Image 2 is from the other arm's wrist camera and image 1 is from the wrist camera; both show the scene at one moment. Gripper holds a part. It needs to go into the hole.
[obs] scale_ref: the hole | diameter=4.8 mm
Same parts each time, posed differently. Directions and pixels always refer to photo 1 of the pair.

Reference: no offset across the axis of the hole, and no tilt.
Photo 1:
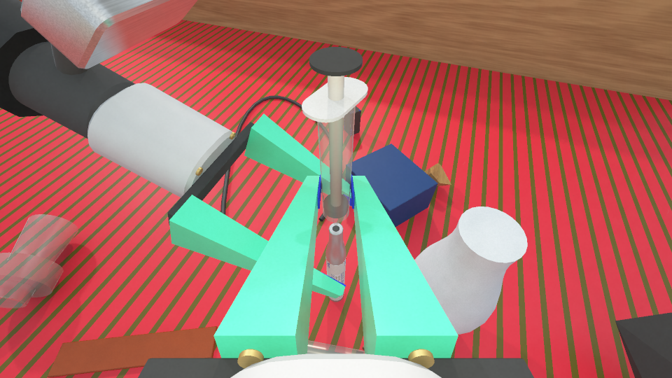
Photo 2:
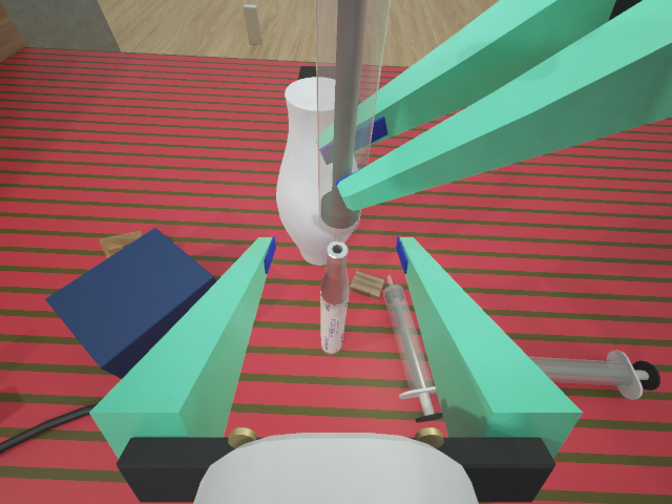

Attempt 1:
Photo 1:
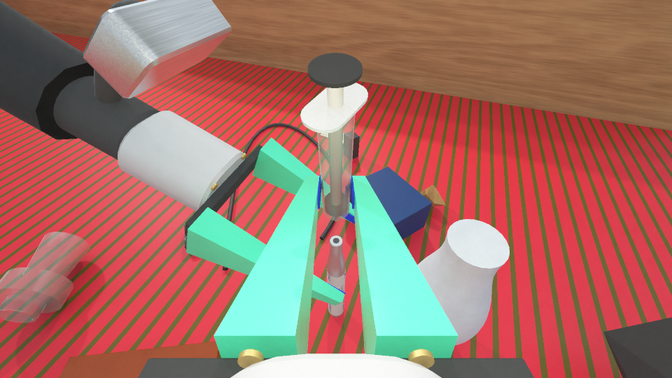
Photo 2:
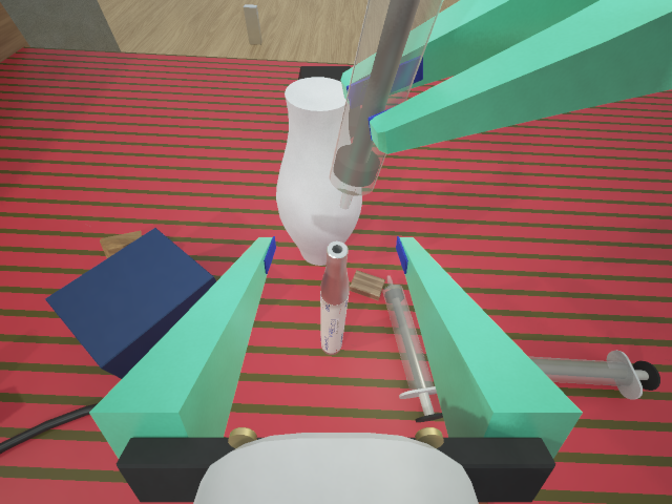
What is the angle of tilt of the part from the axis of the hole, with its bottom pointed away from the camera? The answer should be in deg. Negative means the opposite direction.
10
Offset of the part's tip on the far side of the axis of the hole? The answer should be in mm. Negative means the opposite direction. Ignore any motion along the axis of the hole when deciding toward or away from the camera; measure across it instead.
-2
